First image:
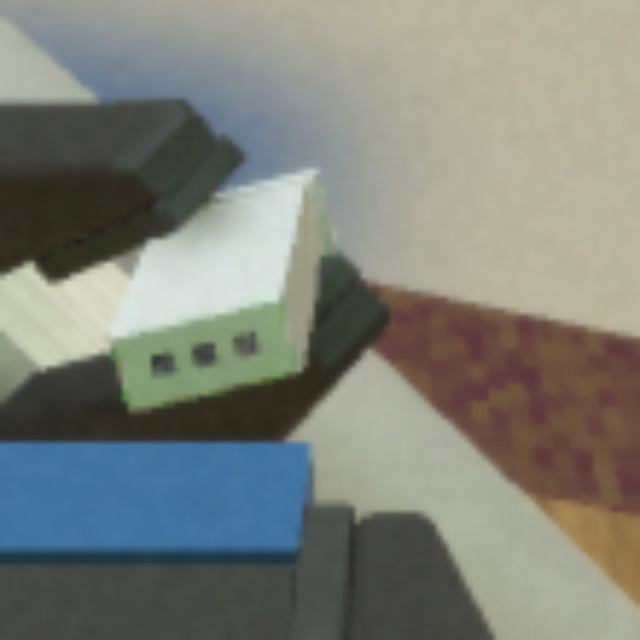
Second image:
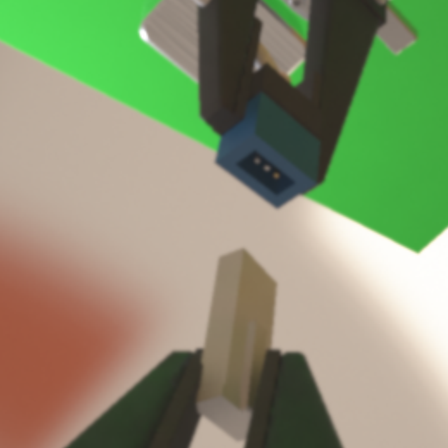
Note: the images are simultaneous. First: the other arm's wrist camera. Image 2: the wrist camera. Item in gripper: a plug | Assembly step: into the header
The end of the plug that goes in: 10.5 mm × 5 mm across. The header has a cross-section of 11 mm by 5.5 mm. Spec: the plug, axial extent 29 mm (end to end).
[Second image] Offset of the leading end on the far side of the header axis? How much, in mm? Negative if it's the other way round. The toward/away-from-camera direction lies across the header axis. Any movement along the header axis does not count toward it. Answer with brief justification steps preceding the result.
The second image: leading end at [248, 269], header at [266, 173]
The first image: leading end at [204, 355], header at [148, 544]
Let g be the gap along the axis, d the offset away from the second image's camera, and s the offset to the right in the second image
s ≈ -0.5 mm
In the second image it looks 16.7 mm out along the axis: 0.69 g + 0.72 d = 16.7
In the first image it looks 11.3 mm out along the axis: 0.43 g + 0.84 d - 0.33 s = 11.3
Solving: g = 22.3 mm, d = 1.9 mm
Answer: 1.9

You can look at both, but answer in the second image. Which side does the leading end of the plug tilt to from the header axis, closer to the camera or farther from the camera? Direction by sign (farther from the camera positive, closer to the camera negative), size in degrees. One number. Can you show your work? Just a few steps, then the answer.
Leading end at [248, 269]
20 mm back along its center line: [236, 367]
If it were straight, that would be at [233, 369]
The difference has a component of 2.0 px closer to the camera
At about 3.44 px/mm, that's 2.0 / 3.44 = 0.6 mm
Its tail end leans asin(0.6 / 20) = 2° that way, so its leading end points farther from the camera
Answer: 2

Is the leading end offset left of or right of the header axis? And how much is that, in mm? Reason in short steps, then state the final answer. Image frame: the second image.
Leading end at [248, 269], header at [266, 173]
Gap along the axis ≈ 22.1 mm
Pushed straight in, it lands at [262, 180]
Its miss has a component of 2.6 px left
Scale that way ≈ 5.25 px/mm
Offset = 2.6 / 5.25 = 0.5 mm
Answer: 0.5 mm left

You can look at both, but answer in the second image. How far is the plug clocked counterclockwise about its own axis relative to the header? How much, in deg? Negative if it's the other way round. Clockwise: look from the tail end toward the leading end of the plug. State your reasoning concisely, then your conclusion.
Across its leading end, its midline runs from [236, 273] to [261, 264]
Matched to the header, that would run from [239, 275] to [258, 262]
So it's rolled about 14° clockwise
Answer: -14

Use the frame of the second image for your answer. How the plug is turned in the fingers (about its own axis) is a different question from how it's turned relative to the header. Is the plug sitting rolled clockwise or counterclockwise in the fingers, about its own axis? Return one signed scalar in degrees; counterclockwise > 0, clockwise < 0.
29

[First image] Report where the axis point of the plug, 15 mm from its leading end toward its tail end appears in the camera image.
[226, 282]

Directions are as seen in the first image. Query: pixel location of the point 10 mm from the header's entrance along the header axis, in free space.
[169, 466]

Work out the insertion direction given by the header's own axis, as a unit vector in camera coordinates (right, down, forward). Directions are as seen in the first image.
[0.00, 0.26, -0.97]

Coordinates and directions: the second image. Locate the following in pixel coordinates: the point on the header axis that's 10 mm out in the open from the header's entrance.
[260, 211]

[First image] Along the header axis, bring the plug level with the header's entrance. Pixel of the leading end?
[163, 509]
